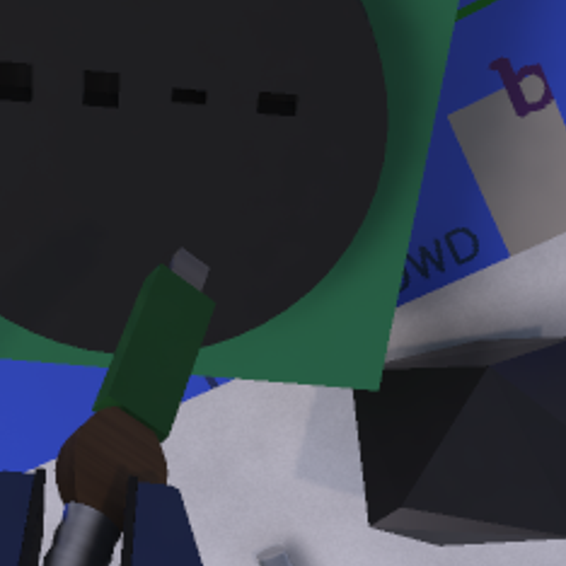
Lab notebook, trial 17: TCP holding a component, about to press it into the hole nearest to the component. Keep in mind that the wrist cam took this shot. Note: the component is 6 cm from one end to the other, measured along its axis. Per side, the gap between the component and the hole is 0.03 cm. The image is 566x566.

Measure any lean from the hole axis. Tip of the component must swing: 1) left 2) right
1
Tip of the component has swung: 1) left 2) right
2
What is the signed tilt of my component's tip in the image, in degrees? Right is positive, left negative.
12°
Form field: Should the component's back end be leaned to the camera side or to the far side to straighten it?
The back end should be leaned 11° to the camera side.
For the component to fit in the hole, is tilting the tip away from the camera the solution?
Yes
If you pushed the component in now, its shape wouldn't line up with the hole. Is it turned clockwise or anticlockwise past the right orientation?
It's turned clockwise past it.
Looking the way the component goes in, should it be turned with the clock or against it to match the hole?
Against it
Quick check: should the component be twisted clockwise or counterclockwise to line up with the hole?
counterclockwise
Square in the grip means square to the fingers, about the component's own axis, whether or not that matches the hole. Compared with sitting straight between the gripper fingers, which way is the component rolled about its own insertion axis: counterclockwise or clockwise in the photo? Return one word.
clockwise
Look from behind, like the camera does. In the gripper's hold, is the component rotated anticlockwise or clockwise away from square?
It's rotated clockwise by 31 degrees.
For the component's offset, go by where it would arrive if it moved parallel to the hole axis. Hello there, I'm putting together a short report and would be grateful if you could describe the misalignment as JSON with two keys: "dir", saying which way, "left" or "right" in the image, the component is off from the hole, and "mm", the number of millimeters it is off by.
{"dir": "right", "mm": 1.3}
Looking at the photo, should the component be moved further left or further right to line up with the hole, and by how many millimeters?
Further left, 1.3 mm
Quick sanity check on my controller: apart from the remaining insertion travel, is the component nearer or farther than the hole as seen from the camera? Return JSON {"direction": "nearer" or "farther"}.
{"direction": "farther"}
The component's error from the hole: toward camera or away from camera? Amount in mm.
Away from camera, 2.1 mm.
